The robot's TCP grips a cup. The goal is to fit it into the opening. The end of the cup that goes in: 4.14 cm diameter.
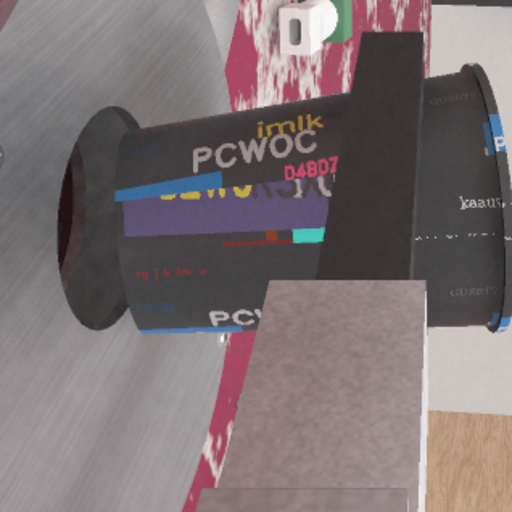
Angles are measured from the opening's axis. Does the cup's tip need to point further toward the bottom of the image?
No
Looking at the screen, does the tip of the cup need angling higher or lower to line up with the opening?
Higher
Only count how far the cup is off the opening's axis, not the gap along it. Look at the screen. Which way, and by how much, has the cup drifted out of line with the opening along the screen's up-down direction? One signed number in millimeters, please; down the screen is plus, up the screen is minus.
+2.6 mm
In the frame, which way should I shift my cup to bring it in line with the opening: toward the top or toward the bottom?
top
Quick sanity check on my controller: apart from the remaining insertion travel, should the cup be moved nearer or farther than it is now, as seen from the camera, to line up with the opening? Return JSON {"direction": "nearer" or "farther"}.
{"direction": "nearer"}
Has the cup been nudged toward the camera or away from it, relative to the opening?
Away from it
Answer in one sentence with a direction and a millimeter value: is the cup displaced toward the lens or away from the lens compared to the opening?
It is displaced 1.7 mm away from the lens.
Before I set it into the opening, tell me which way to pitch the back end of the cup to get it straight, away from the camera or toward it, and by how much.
Toward the camera by 11.2°
